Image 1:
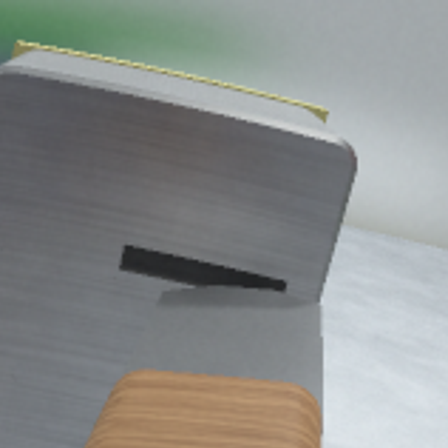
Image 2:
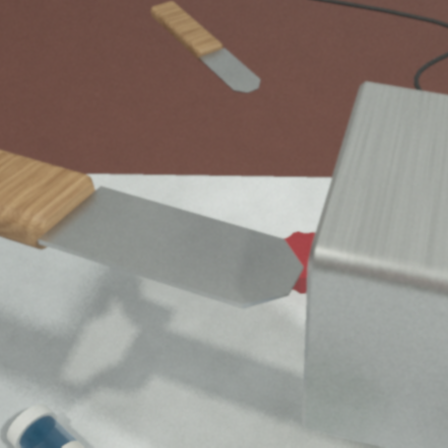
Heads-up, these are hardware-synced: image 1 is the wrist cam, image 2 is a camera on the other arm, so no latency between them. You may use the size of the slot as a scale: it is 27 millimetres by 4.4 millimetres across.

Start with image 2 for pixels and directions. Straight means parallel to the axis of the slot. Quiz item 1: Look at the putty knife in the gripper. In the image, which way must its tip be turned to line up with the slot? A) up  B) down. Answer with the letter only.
A
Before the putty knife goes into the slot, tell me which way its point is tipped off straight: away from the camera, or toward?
Toward
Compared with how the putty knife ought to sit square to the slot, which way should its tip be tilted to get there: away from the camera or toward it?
Away from the camera
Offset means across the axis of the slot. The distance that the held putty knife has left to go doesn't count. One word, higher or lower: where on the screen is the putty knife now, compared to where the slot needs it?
lower
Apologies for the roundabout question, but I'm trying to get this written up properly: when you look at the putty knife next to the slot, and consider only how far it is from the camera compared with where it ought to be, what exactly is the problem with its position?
It's too close to the camera
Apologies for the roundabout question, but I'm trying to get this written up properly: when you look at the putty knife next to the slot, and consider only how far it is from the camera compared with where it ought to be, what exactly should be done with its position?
Move it farther from the camera
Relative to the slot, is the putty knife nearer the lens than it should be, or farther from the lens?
Nearer
